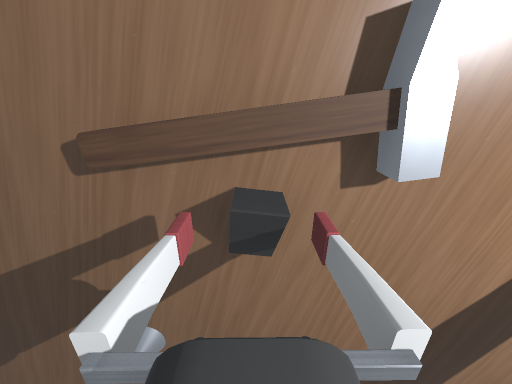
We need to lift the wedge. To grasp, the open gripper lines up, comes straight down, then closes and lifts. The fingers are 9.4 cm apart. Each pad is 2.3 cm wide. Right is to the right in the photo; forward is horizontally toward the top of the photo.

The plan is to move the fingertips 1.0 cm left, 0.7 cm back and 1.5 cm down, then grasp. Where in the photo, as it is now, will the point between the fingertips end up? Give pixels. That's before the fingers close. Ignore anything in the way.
(241, 224)

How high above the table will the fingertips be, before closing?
1.8 cm

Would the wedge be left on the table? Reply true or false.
false
